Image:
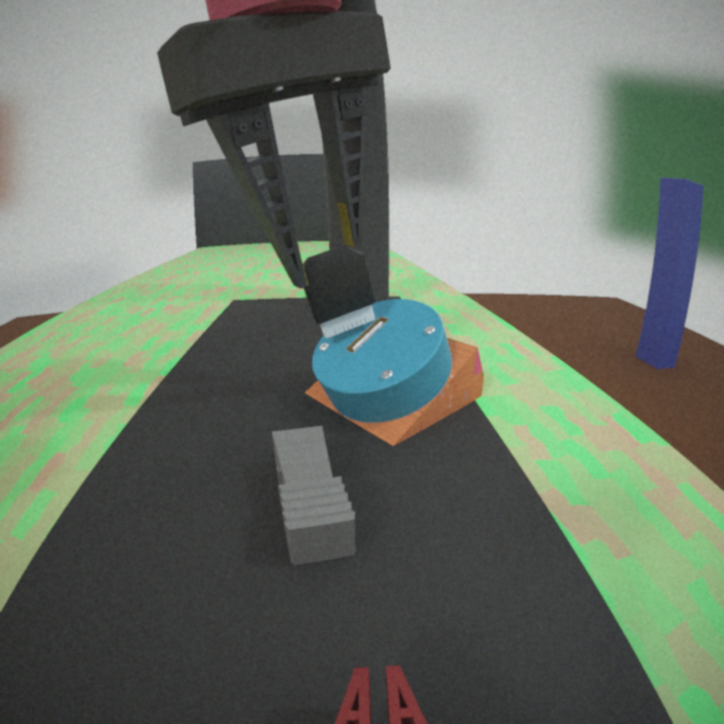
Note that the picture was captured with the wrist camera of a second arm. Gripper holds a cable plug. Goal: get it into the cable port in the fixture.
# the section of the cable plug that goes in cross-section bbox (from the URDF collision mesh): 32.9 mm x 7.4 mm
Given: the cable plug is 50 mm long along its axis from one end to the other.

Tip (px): (349, 326)
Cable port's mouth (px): (367, 334)
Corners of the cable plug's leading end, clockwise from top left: (323, 333), (371, 315), (375, 319), (326, 338)
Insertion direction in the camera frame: [0.34, 0.71, 0.61]
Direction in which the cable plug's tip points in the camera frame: [0.23, 0.80, 0.55]

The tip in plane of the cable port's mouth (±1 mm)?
No
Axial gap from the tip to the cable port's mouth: 6.6 mm
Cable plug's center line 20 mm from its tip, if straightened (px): (337, 301)

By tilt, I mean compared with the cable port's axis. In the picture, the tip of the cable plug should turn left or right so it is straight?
right

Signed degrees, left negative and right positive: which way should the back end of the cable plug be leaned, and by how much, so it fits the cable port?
-8°

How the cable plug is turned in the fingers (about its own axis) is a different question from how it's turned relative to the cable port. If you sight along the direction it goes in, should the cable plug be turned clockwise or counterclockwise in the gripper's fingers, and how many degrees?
Counterclockwise, 24 degrees

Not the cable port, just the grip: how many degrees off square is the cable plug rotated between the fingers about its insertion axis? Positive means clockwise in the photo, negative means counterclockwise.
24°

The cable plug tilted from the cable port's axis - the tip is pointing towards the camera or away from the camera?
Towards

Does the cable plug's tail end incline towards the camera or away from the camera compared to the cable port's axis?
Away

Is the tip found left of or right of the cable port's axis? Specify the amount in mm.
8.3 mm left

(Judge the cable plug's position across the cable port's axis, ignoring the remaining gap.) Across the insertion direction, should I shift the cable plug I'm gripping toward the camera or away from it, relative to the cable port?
I should shift it toward the camera.

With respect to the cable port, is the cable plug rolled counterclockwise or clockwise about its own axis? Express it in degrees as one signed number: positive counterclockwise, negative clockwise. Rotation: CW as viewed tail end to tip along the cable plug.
-24

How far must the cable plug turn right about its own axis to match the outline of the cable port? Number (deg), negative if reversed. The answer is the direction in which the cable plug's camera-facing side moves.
24
